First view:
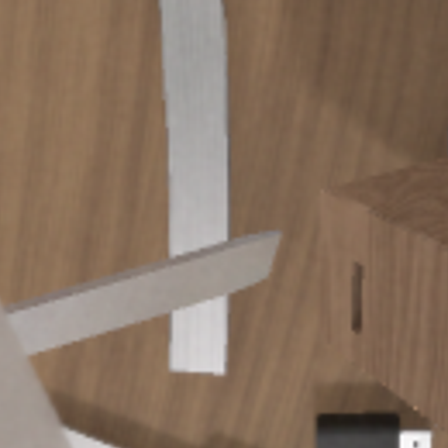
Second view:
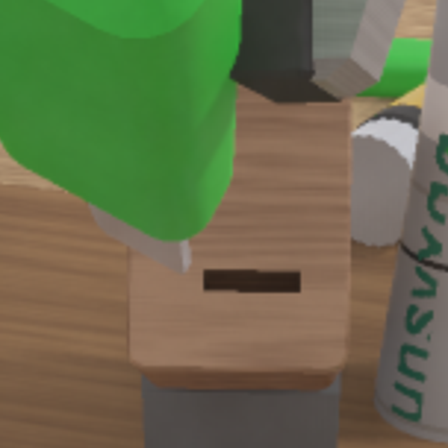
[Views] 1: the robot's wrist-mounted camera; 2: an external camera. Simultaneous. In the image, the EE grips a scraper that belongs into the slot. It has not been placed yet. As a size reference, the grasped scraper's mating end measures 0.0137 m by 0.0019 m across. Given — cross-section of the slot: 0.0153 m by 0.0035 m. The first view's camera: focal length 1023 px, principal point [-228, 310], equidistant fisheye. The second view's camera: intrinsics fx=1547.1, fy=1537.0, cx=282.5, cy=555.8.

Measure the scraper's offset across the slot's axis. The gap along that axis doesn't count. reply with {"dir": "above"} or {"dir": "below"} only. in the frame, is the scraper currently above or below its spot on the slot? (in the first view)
{"dir": "above"}

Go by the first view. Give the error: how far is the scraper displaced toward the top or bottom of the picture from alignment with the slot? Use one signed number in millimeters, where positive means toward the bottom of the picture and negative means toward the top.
-12.7 mm

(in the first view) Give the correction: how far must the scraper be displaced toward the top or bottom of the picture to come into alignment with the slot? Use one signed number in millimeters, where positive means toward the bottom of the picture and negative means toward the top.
+12.7 mm

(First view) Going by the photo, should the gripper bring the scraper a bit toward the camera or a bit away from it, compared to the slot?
A bit away from the camera, 8.1 mm.

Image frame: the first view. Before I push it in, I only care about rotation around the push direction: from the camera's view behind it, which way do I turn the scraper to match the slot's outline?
Counterclockwise

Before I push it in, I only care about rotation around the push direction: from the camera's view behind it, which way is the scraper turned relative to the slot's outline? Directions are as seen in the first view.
Clockwise

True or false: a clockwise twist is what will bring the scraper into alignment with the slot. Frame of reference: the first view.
False
